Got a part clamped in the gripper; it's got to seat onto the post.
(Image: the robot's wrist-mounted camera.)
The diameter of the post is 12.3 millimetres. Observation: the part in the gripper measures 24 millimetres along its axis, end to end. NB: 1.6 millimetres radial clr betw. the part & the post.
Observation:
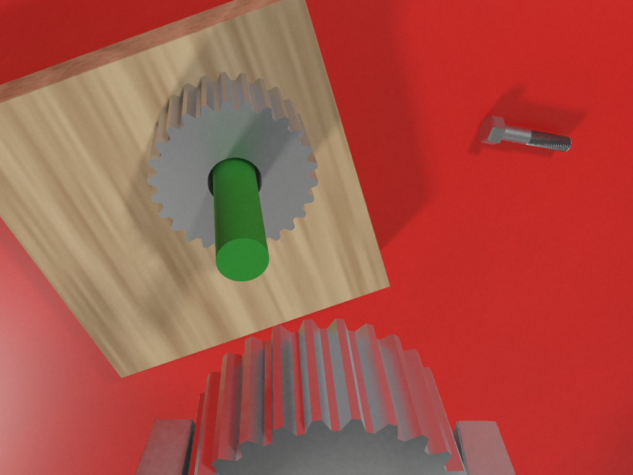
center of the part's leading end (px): (319, 414)
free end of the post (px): (242, 260)
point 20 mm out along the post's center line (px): (248, 317)
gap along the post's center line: 0.034 m
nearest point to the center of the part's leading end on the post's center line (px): (253, 368)
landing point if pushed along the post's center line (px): (296, 305)
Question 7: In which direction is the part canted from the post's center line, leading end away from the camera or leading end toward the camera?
away
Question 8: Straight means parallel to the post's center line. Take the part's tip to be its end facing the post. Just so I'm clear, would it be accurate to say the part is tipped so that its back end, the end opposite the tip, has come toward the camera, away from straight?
Yes
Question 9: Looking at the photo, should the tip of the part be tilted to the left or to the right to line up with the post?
To the left.
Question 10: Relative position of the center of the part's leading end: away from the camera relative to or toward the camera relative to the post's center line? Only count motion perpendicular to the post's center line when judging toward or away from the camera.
away
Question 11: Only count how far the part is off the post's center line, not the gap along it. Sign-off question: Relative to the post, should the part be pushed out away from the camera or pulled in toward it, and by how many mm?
In toward the camera, 16 mm
